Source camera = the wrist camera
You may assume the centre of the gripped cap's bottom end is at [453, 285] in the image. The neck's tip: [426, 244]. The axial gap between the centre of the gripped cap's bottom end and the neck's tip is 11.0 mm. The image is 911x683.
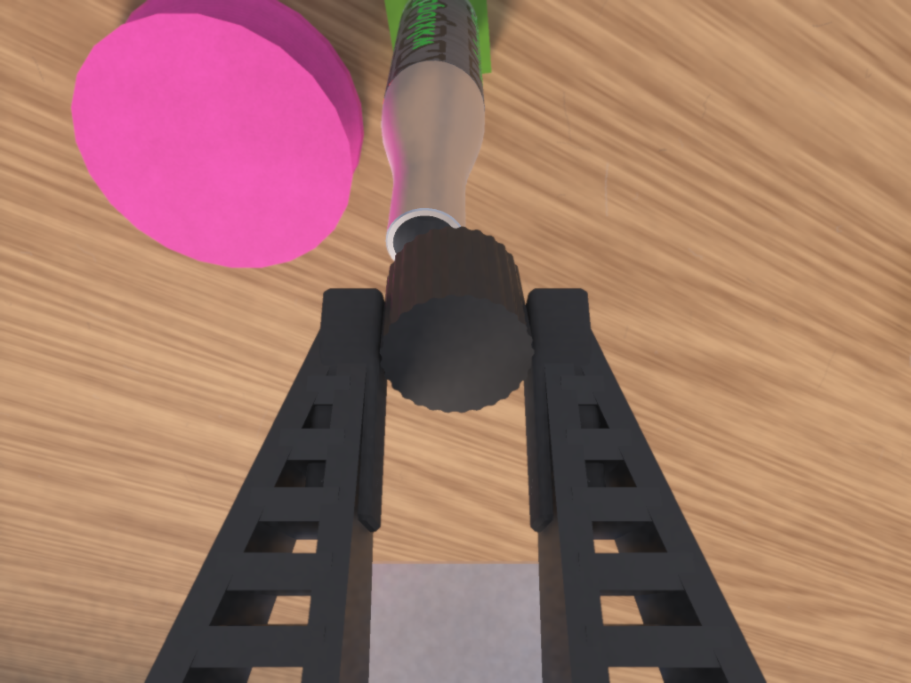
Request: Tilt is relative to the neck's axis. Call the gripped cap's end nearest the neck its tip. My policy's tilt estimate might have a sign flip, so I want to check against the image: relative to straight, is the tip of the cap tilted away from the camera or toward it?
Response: The tip is tilted away from the camera.
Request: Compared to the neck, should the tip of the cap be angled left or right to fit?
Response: Right.
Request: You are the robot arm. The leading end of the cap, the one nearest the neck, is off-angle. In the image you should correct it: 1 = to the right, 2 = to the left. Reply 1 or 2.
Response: 1
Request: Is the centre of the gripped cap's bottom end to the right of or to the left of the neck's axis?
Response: Right
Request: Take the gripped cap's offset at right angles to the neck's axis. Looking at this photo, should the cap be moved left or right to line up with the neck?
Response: It should be moved left.
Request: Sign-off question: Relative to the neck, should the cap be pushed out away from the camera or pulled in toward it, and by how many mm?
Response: Out away from the camera, 1.3 mm
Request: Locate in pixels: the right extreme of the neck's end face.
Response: [466, 245]
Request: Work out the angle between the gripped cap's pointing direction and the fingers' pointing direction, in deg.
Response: 28
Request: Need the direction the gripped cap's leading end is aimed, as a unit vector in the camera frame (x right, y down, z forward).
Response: [-0.03, -0.62, 0.78]
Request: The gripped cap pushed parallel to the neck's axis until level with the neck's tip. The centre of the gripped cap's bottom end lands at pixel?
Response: [453, 237]
